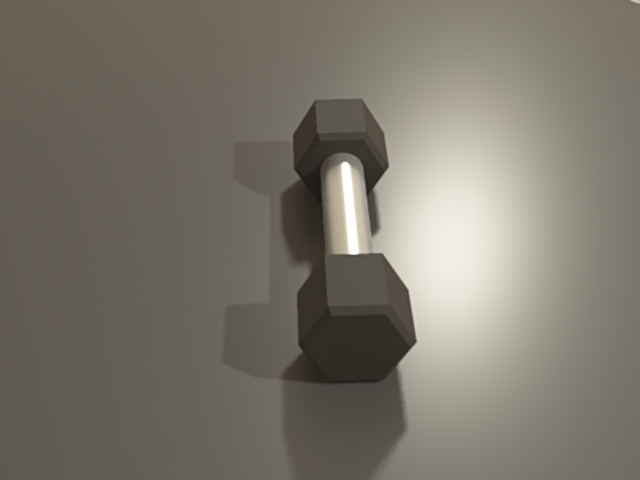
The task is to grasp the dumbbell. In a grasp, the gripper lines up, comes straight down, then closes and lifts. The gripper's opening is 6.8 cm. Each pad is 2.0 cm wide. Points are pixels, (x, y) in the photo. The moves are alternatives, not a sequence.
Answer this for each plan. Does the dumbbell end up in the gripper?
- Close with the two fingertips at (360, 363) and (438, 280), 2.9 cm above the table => No.
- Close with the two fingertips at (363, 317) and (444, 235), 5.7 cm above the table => No.
